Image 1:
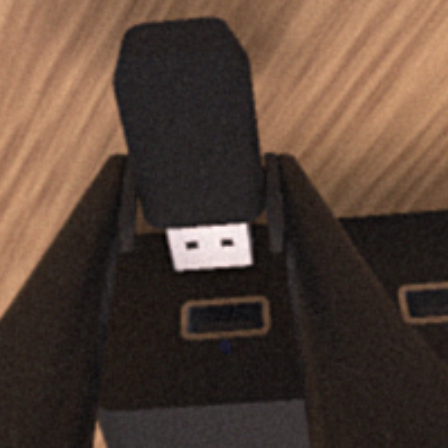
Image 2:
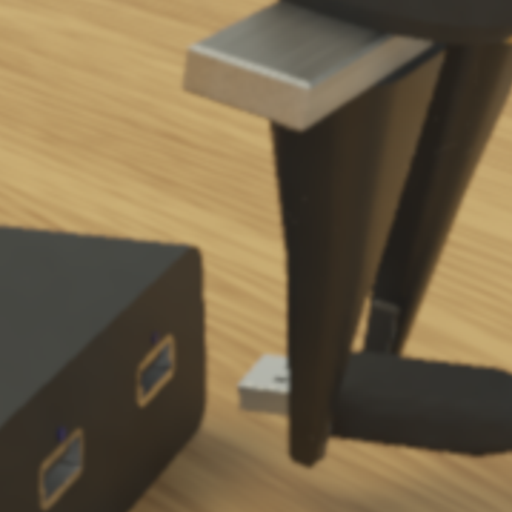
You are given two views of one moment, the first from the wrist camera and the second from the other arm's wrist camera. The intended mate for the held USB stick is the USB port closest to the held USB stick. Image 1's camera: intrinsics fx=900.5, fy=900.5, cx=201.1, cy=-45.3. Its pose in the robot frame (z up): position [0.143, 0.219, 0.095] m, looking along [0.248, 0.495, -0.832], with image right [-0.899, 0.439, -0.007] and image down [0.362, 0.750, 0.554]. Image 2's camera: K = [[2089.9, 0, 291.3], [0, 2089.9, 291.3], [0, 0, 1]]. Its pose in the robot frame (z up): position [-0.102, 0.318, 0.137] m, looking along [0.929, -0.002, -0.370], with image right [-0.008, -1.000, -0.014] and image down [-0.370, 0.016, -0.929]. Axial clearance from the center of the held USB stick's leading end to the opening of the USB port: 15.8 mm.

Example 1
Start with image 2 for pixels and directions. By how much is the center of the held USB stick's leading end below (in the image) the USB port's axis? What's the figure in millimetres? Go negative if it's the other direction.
0.0
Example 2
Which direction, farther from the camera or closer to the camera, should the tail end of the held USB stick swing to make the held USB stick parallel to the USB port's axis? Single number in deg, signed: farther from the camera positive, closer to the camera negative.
0
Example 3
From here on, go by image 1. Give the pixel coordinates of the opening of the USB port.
x=225, y=317
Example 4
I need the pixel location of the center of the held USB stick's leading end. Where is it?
x=213, y=255
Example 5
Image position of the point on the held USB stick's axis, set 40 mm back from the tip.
x=178, y=58
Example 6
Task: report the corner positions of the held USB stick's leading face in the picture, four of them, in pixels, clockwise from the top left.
x=175, y=246, x=251, y=241, x=253, y=265, x=174, y=271
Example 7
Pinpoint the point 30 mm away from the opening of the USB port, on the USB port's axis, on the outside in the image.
x=201, y=193
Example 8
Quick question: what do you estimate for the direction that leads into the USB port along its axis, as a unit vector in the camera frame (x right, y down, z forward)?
[0.13, 0.83, 0.55]
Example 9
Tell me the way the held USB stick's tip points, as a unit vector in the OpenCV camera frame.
[0.12, 0.83, 0.55]
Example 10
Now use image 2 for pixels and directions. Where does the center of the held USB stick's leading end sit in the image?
x=250, y=382
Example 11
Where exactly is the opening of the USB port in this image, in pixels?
x=155, y=370
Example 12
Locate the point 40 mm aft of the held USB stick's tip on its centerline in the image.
x=504, y=413
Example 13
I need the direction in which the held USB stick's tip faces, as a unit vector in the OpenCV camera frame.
[-0.95, -0.11, 0.30]
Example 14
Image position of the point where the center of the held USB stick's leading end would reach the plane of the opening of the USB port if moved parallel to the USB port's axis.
x=155, y=370
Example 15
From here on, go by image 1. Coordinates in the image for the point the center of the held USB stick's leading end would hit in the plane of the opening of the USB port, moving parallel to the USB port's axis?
x=225, y=317
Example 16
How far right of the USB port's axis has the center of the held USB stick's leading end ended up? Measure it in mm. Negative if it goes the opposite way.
0.0
